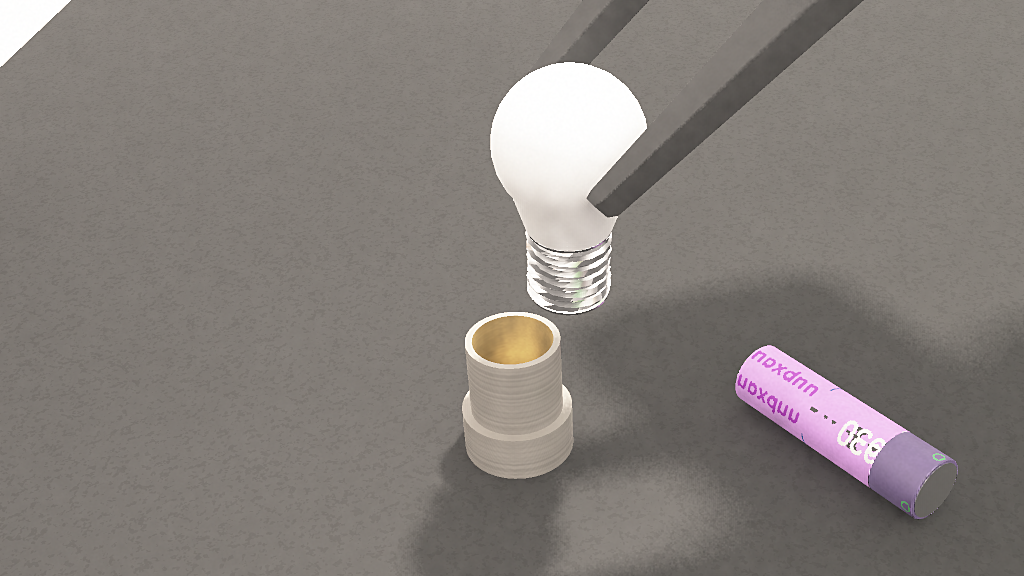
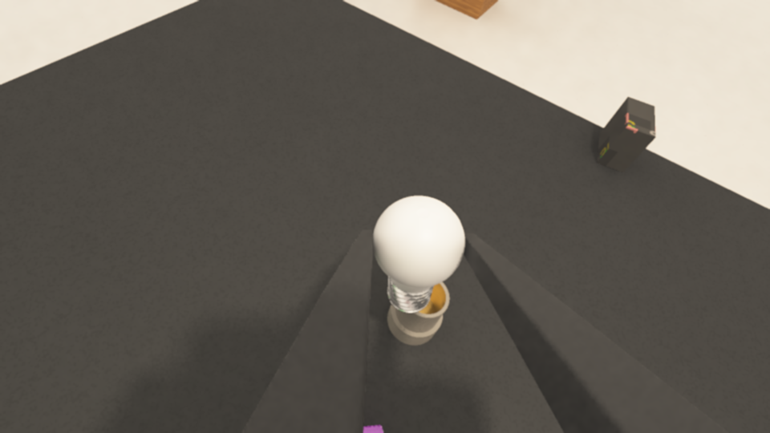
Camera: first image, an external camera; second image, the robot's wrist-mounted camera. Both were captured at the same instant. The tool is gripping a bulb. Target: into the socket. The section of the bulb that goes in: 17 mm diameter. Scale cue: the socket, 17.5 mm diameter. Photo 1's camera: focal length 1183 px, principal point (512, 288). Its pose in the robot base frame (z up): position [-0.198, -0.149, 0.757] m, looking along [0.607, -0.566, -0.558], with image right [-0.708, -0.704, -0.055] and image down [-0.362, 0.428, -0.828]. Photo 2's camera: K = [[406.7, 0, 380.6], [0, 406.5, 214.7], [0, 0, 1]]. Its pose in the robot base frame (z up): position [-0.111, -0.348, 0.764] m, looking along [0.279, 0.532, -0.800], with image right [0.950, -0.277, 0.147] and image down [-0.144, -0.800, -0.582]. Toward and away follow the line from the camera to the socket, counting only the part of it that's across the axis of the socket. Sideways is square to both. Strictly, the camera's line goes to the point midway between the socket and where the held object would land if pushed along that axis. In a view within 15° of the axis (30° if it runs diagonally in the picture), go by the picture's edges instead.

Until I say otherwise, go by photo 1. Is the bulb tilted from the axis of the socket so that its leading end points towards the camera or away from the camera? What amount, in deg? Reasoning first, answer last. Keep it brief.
Leading end at (568, 289)
30 mm back along its center line: (569, 167)
If it were straight, that would be at (564, 157)
The difference has a component of 9.1 px towards the camera
At about 2.54 px/mm, that's 9.1 / 2.54 = 3.6 mm
Its tail end leans asin(3.6 / 30) = 7° that way, so its leading end points away from the camera
Answer: away, 7°
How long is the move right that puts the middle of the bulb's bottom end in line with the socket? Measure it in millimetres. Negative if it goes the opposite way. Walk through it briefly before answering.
Leading end at (568, 289), socket at (512, 339)
Gap along the axis ≈ 16.2 mm
Pushed straight in, it lands at (570, 354)
Its miss has a component of 57.6 px right
Scale that way ≈ 4.73 px/mm
Offset = 57.6 / 4.73 = 12.2 mm
Answer: -12.2
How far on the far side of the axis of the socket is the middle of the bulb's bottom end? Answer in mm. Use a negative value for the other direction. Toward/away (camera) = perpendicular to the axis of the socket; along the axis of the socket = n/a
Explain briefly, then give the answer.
Photo 1: leading end at (568, 289), socket at (512, 339)
Photo 2: leading end at (408, 293), socket at (426, 294)
Let g be the gap along the axis, d the offset away from photo 1's camera, and s the offset to the right in photo 1
s ≈ 12.2 mm
In photo 1 it looks 9.2 mm out along the axis: 0.81 g + 0.59 d - 0.02 s = 9.2
In photo 2 it looks -5.9 mm across the axis (right is positive): 1.0 d + 0.02 s = -5.9
Solving: g = 16.1 mm, d = -6.1 mm
Answer: -6.1
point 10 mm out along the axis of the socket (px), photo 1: (509, 300)
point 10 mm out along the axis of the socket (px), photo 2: (432, 284)
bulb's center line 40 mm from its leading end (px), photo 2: (419, 232)
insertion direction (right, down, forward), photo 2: [-0.15, 0.58, 0.80]
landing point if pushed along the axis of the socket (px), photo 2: (401, 310)
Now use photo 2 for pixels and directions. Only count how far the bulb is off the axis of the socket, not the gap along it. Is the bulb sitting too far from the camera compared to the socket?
No
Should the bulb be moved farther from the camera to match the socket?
Yes
